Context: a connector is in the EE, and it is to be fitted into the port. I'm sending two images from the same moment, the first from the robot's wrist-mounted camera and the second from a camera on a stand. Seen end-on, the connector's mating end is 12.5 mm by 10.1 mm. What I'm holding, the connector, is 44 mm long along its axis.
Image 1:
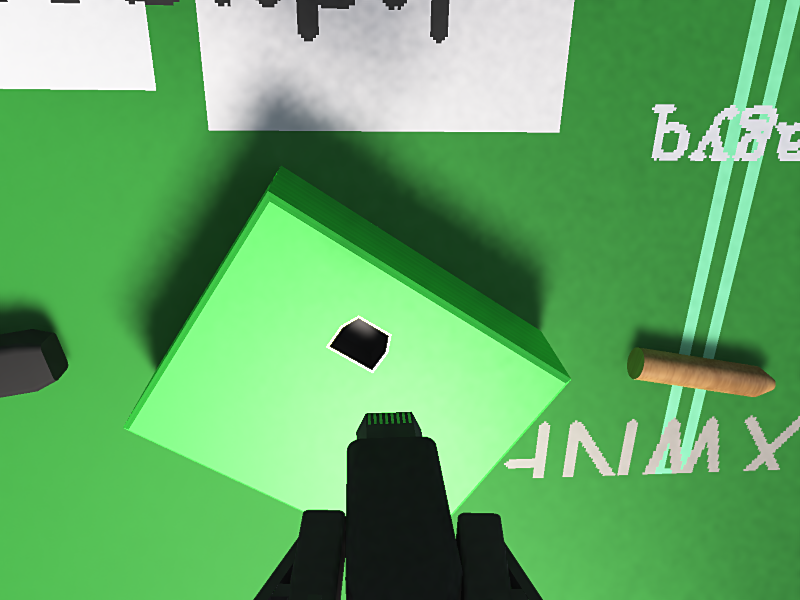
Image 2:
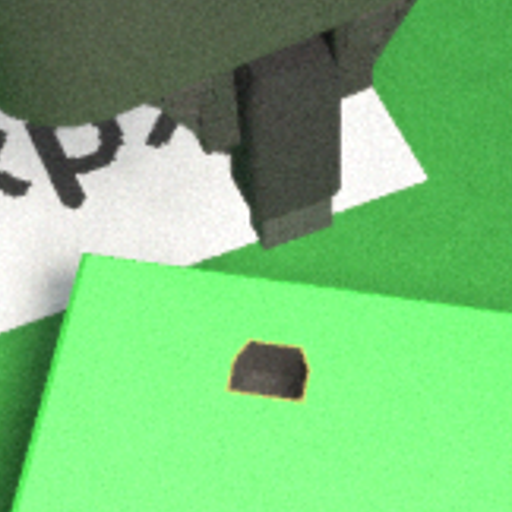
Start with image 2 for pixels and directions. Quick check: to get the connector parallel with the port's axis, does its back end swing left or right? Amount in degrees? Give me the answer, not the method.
0 deg

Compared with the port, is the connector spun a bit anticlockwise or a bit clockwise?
anticlockwise

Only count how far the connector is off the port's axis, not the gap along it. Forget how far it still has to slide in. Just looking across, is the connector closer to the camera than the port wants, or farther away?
farther away

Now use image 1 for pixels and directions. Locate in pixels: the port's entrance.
[362, 342]

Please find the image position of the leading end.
[388, 433]

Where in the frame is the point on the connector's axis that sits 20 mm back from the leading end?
[395, 506]

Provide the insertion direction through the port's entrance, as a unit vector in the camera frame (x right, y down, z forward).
[-0.07, -0.40, 0.92]

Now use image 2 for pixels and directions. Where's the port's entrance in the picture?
[270, 370]

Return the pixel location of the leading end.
[286, 216]

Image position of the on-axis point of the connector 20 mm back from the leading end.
[284, 142]

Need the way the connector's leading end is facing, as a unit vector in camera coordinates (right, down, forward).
[0.08, 0.66, 0.75]

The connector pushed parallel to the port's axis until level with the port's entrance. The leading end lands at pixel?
[289, 355]

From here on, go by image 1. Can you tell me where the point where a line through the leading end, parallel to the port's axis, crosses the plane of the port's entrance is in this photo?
[379, 337]
